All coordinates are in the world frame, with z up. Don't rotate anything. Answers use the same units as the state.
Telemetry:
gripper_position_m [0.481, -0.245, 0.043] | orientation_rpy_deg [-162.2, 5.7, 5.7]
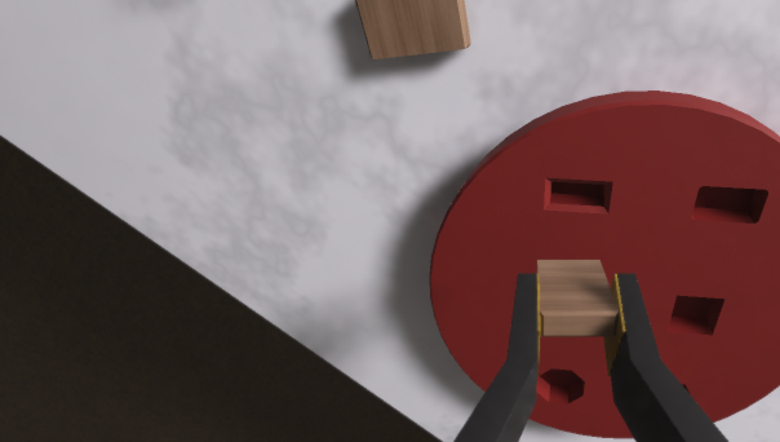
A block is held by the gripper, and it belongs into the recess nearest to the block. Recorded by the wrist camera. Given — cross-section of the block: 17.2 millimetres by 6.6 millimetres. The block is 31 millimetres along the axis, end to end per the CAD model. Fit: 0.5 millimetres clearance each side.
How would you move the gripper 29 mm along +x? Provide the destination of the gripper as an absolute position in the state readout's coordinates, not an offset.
[0.510, -0.245, 0.043]
